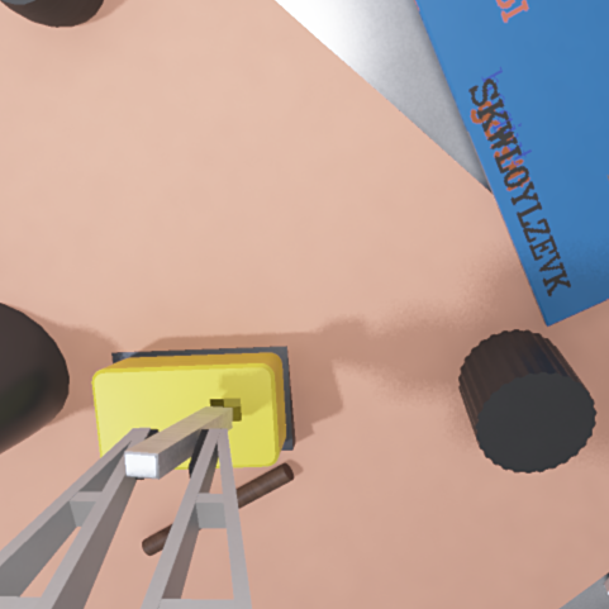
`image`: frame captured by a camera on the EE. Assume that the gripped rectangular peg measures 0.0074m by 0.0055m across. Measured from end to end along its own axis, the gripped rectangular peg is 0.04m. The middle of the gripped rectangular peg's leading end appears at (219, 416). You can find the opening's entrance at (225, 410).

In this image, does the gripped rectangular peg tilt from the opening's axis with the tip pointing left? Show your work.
Tip at (219, 416)
30 mm back along its center line: (165, 450)
If it were straight, that would be at (192, 450)
The difference has a component of 27.9 px left
At about 4.57 px/mm, that's 27.9 / 4.57 = 6.1 mm
Its rear end leans asin(6.1 / 30) = 12° that way, so its tip points right
=> no

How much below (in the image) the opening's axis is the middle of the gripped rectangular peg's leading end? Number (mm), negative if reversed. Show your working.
Tip at (219, 416), opening at (225, 410)
Gap along the axis ≈ 5.2 mm
Pushed straight in, it lands at (223, 412)
Its miss has a component of 2.0 px down in the image
Scale that way ≈ 3.57 px/mm
Offset = 2.0 / 3.57 = 0.6 mm
=> 0.6

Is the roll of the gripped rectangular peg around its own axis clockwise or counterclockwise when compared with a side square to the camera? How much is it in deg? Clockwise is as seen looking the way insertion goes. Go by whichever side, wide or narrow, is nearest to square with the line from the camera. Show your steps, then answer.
Across its tip, its midline runs from (219, 408) to (220, 424)
Square to the camera, that would run from (215, 409) to (224, 423)
So it's rolled about 33° clockwise
=> clockwise, 33°
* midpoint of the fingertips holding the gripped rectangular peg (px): (181, 435)
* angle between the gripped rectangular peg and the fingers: 22°
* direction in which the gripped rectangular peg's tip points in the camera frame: [0.22, -0.19, 0.96]
